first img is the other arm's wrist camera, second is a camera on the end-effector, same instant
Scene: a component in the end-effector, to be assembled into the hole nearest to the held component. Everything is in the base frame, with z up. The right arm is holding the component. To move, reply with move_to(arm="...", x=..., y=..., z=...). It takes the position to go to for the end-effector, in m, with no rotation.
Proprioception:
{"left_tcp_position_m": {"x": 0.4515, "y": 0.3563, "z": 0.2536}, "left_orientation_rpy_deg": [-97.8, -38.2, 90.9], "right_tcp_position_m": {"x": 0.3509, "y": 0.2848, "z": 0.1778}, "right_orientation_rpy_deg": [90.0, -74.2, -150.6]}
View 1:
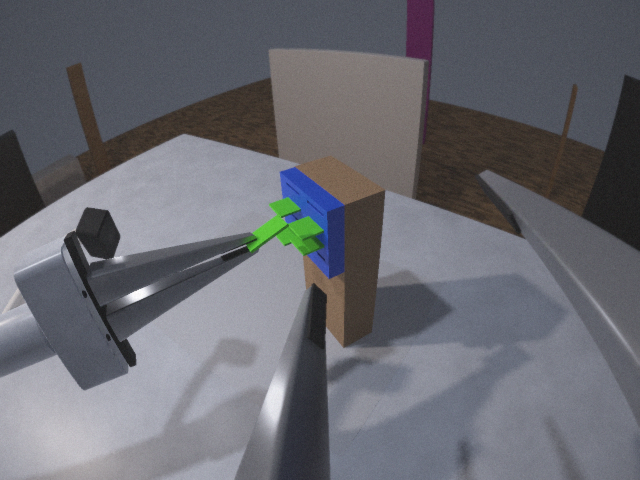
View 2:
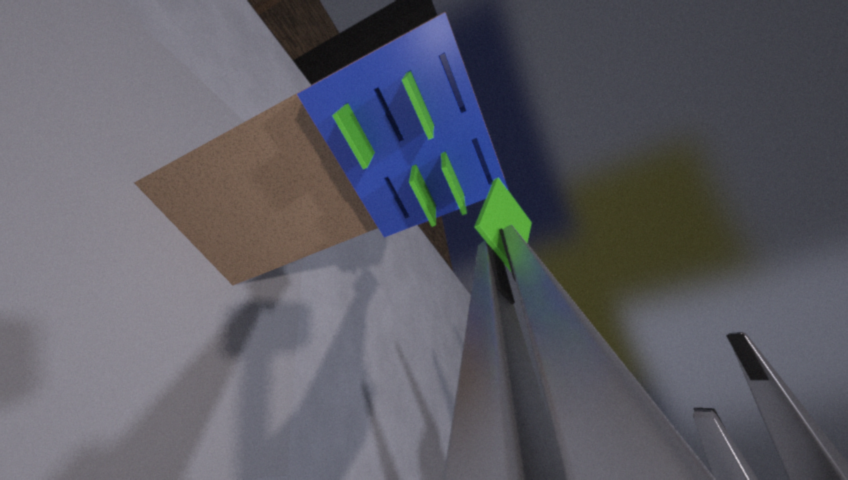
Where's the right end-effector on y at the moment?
0.2848 m

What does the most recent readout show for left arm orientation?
[-97.8, -38.2, 90.9]
